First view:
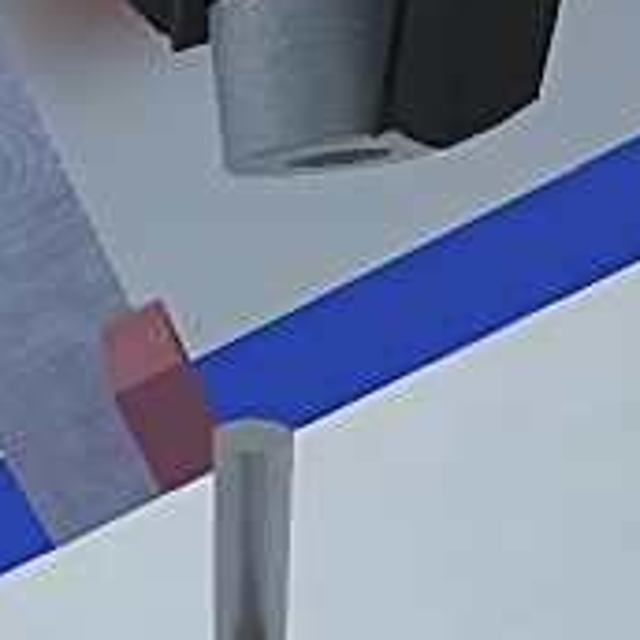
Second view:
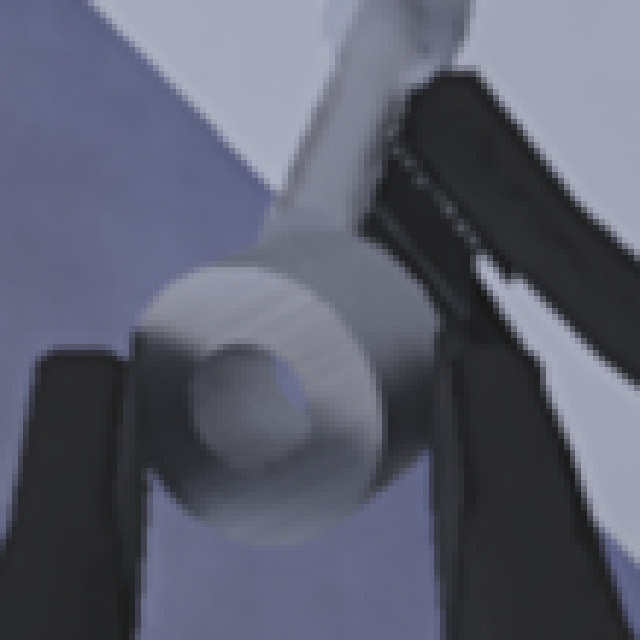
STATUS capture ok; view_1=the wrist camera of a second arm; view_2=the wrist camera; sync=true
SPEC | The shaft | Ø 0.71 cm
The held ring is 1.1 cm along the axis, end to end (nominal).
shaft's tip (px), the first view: [253, 435]
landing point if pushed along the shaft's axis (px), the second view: [373, 215]
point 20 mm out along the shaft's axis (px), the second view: [256, 378]
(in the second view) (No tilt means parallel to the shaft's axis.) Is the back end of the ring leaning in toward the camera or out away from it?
toward
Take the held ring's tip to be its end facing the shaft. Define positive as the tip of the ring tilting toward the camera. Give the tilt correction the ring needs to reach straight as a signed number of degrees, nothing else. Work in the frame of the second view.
5
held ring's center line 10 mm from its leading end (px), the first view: [327, 12]
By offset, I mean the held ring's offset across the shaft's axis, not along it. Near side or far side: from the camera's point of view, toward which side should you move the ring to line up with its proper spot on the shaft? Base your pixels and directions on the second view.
Far side
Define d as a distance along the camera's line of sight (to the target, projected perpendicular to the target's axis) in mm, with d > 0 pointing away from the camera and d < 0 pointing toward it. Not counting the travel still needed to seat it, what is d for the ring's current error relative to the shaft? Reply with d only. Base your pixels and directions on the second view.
-4.8
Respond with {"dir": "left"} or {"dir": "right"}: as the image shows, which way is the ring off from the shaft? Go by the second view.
{"dir": "right"}
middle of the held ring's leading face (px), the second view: [327, 360]
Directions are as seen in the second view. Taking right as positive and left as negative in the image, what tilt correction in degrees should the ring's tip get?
-20°
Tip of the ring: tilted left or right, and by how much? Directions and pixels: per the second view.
Right by 20°
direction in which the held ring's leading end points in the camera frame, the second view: [0.44, -0.30, 0.84]
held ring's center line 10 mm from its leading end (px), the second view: [255, 405]
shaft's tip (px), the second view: [304, 250]
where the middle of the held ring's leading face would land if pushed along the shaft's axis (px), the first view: [324, 440]
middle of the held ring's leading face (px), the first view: [339, 158]
